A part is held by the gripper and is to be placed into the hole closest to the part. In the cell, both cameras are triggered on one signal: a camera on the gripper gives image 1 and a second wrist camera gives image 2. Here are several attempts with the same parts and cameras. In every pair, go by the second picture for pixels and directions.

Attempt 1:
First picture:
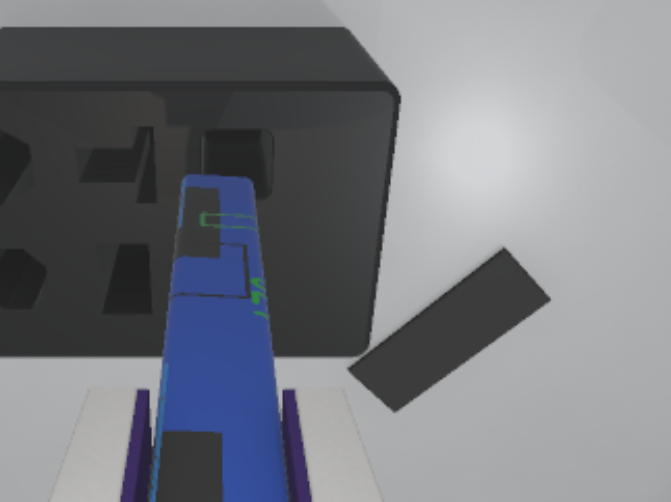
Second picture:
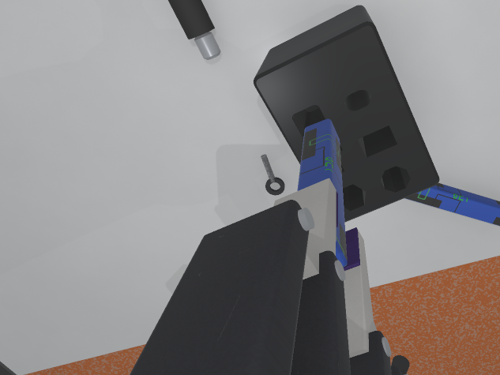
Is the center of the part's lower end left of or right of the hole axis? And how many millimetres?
right, 6 mm
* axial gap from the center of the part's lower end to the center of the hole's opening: 11 mm

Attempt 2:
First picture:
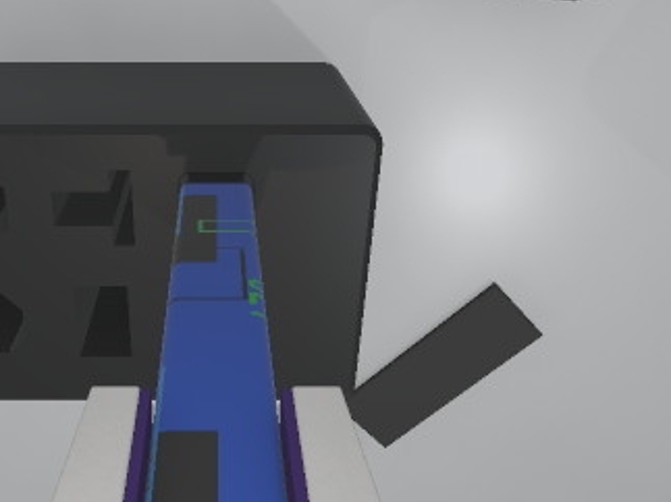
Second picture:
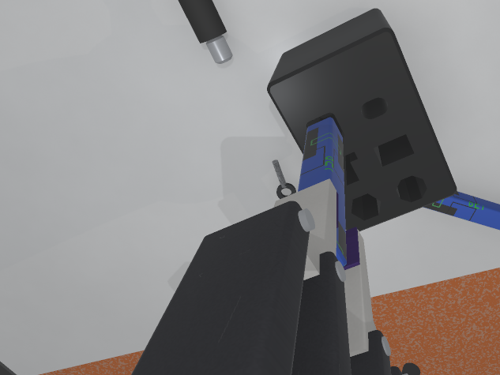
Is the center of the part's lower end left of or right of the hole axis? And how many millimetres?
0 mm
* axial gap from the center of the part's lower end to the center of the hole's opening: 4 mm
